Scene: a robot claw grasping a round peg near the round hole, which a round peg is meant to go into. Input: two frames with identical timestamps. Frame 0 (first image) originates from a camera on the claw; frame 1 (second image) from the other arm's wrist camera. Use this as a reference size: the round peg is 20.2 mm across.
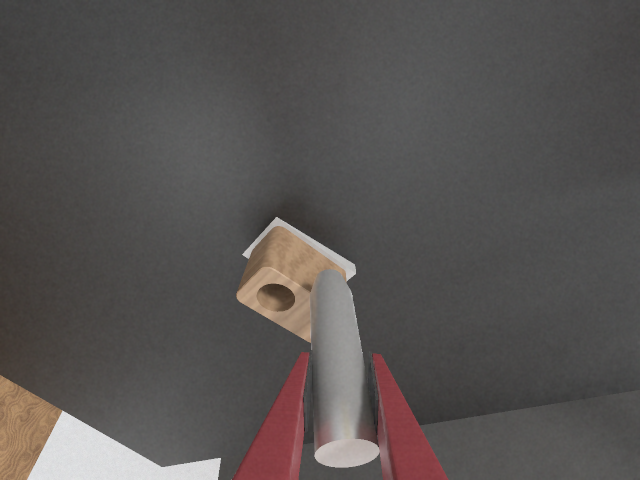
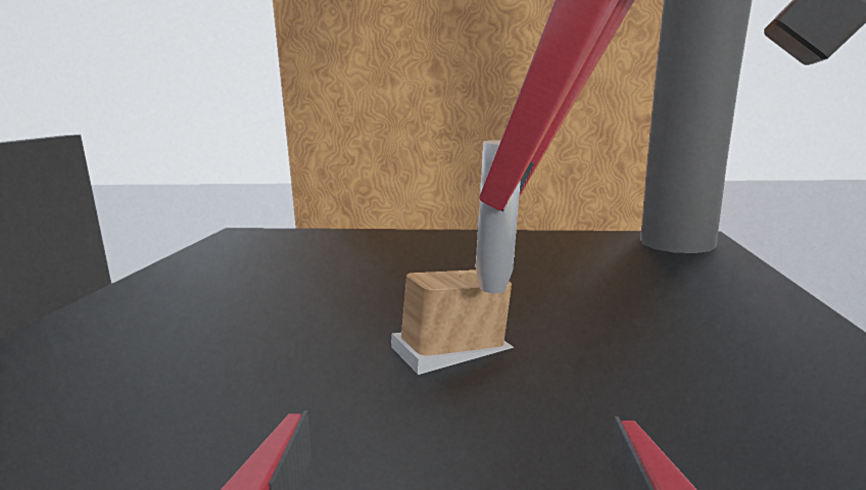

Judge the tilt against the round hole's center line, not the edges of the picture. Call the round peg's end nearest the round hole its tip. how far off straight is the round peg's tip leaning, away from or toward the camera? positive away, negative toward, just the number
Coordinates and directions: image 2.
+5°
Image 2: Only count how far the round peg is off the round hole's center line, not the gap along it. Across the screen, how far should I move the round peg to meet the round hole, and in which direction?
10.1 mm to the left
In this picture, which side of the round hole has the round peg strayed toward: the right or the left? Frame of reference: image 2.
It has strayed toward the right.
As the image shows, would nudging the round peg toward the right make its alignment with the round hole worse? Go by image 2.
Yes
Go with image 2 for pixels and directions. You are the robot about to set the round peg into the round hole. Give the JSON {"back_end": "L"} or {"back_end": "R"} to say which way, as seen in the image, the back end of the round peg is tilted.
{"back_end": "L"}
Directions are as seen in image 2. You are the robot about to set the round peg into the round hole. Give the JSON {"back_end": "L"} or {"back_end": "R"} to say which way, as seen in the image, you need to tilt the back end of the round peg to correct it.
{"back_end": "R"}
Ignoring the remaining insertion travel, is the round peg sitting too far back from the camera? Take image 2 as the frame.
No.
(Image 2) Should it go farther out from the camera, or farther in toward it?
Farther out from the camera, 32.7 mm.
